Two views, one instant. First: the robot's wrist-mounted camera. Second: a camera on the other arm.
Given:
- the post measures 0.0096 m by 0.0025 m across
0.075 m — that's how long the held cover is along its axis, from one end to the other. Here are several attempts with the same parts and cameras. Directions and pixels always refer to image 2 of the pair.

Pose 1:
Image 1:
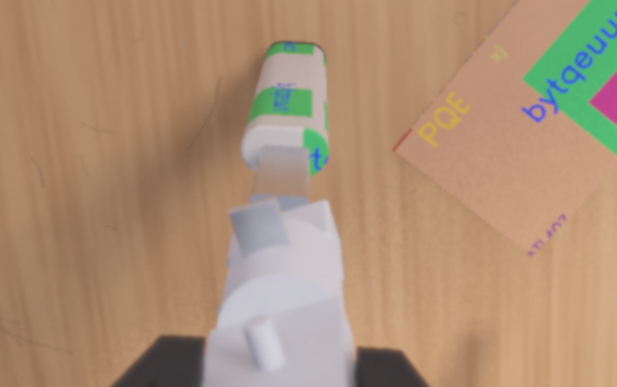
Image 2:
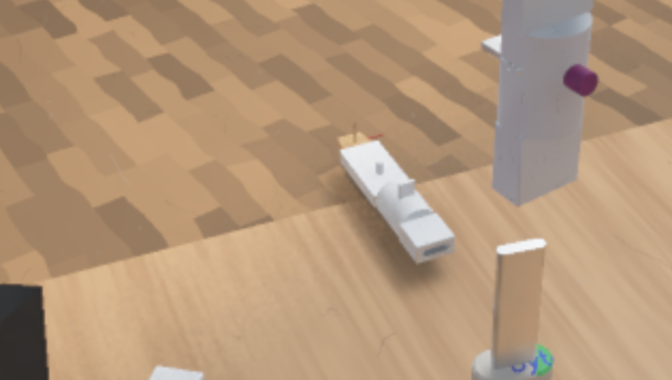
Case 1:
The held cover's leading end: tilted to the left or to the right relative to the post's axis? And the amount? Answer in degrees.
0°
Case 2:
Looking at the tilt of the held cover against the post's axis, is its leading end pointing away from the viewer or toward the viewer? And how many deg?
Toward, 1°
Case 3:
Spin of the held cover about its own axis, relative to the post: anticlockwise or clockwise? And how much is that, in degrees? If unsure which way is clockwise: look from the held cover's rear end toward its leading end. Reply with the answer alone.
Anticlockwise, 20°
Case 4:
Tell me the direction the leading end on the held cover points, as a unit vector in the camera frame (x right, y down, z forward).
[-0.03, 0.83, 0.55]

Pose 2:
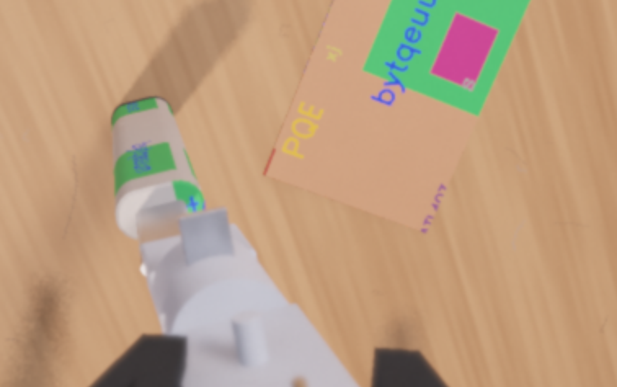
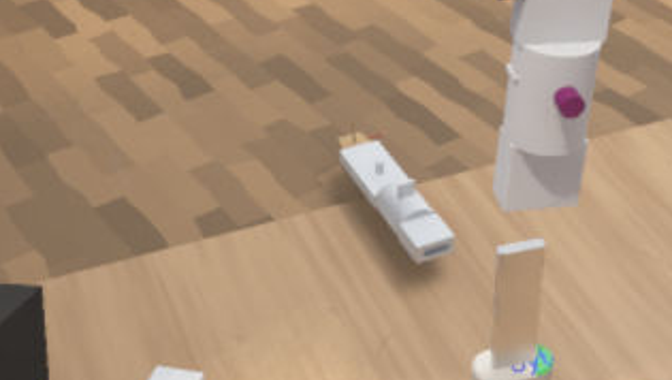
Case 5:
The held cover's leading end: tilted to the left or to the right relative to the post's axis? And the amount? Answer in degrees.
Left, 3°
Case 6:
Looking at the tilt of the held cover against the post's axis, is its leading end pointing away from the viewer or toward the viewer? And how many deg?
Toward, 3°
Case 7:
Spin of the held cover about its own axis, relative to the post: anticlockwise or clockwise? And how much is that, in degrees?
Clockwise, 3°
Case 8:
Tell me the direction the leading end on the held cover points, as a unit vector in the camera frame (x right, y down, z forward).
[-0.09, 0.84, 0.53]

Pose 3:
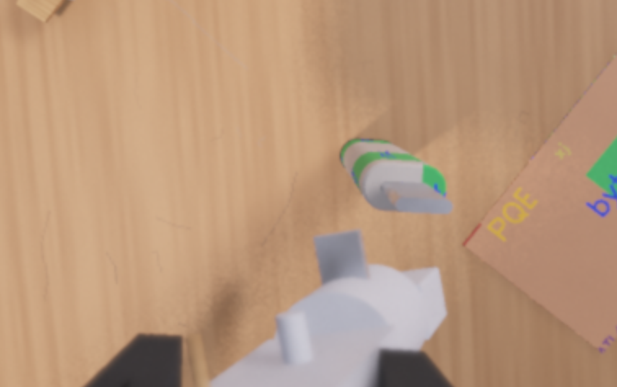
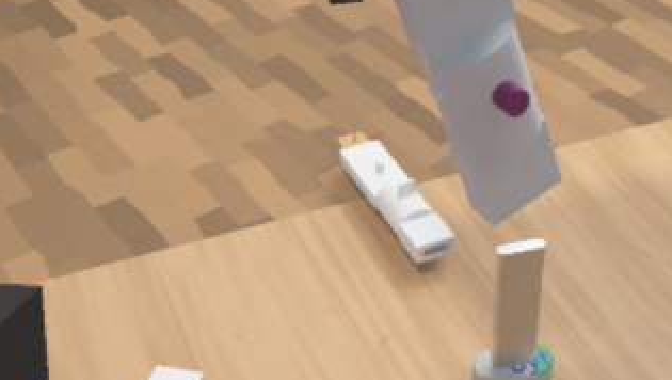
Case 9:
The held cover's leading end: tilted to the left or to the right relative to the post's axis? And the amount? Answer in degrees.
Right, 16°
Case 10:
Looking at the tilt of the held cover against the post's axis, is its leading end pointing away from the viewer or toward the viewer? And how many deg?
Away, 8°
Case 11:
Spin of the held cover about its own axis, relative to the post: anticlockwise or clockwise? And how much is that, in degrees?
Anticlockwise, 14°
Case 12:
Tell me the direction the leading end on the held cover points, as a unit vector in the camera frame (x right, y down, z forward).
[0.25, 0.73, 0.64]

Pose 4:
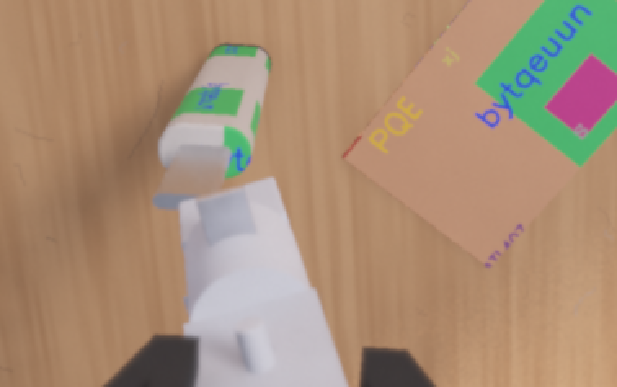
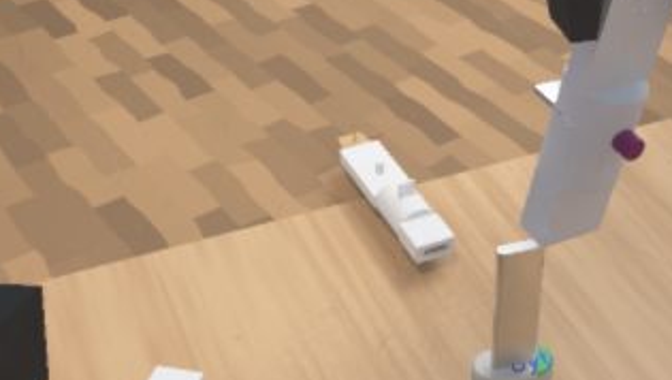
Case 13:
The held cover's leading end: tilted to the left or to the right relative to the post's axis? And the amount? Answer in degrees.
Left, 10°
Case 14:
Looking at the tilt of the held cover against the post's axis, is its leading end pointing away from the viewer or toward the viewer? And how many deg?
0°
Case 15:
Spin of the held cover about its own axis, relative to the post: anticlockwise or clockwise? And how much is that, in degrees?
Anticlockwise, 17°
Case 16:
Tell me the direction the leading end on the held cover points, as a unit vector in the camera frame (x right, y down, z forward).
[-0.20, 0.79, 0.58]

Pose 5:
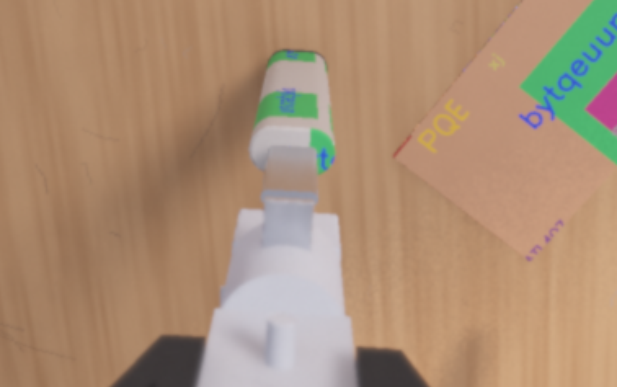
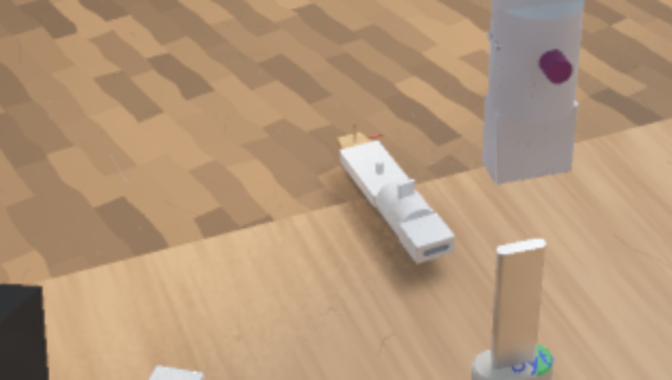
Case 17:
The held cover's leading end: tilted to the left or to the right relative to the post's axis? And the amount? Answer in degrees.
0°
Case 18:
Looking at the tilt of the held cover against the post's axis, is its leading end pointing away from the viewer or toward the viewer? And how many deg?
0°
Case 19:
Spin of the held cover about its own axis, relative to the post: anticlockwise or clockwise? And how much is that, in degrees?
0°
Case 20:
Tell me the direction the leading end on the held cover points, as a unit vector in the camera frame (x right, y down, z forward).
[-0.03, 0.82, 0.57]
